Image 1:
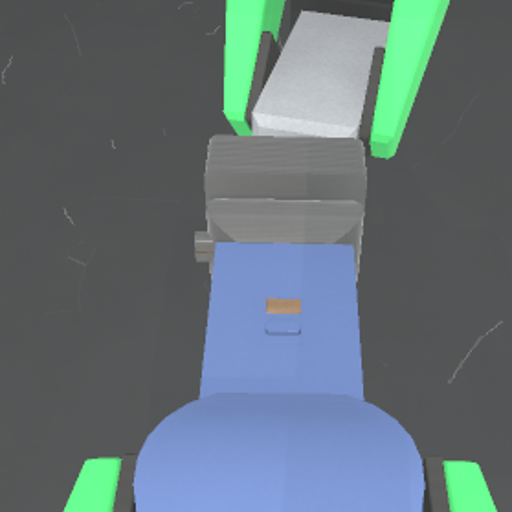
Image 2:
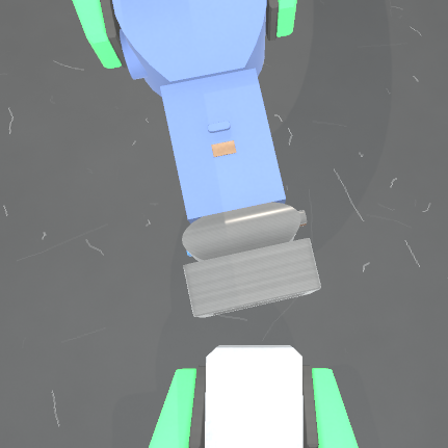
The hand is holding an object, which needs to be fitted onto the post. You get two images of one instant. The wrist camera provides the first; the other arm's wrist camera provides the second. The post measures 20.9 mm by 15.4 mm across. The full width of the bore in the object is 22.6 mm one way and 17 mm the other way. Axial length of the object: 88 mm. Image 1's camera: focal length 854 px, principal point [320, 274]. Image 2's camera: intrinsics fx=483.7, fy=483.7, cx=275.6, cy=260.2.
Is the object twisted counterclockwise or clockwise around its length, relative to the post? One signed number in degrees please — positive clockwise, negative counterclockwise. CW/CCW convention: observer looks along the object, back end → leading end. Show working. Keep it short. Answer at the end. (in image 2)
Across its leading end, its midline runs from [198, 317] to [316, 291]
Matched to the post, that would run from [198, 317] to [316, 291]
So it's rolled about 0°
Answer: 0

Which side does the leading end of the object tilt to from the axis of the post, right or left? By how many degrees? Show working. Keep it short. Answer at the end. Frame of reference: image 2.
Leading end at [258, 304]
50 mm back along its center line: [214, 105]
If it were straight, that would be at [259, 101]
The difference has a component of 45.0 px left
At about 4.06 px/mm, that's 45.0 / 4.06 = 11.1 mm
Its back end leans asin(11.1 / 50) = 13° that way, so its leading end points right
Answer: right, 13°

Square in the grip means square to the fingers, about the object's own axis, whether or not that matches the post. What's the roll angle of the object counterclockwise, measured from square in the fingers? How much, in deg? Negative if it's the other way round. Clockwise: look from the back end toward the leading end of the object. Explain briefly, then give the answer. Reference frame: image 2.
Across its leading end, its midline runs from [198, 317] to [316, 291]
Square in the fingers, that would run from [198, 317] to [316, 291]
So it's rolled about 0°
Answer: 0

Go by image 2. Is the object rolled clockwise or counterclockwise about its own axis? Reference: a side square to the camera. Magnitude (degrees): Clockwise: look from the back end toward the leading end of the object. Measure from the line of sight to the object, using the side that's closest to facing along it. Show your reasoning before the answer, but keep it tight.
Across its leading end, its midline runs from [198, 317] to [316, 291]
Square to the camera, that would run from [199, 317] to [316, 291]
So it's rolled about 1° counterclockwise
Answer: counterclockwise, 1°

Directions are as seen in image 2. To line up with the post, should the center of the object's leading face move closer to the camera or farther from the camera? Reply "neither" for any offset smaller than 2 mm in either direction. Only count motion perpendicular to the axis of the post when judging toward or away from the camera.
neither
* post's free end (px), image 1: [301, 157]
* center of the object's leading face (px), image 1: [286, 185]
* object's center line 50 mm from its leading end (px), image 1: [282, 392]
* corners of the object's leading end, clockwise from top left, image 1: [208, 133], [364, 137], [355, 231], [214, 228]
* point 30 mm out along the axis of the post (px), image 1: [263, 256]
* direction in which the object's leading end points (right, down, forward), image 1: [-0.02, -0.69, 0.72]
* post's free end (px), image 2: [254, 346]
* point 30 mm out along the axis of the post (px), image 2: [255, 220]
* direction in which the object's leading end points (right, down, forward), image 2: [0.22, 0.97, -0.11]
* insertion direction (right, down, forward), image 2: [0.00, 0.99, -0.12]
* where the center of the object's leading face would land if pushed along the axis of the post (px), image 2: [257, 346]
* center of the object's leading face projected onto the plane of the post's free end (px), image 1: [297, 155]

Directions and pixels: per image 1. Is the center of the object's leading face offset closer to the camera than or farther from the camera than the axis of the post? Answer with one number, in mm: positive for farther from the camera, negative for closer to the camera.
-0.1

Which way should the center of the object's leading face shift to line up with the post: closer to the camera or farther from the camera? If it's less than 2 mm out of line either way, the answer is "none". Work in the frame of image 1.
none
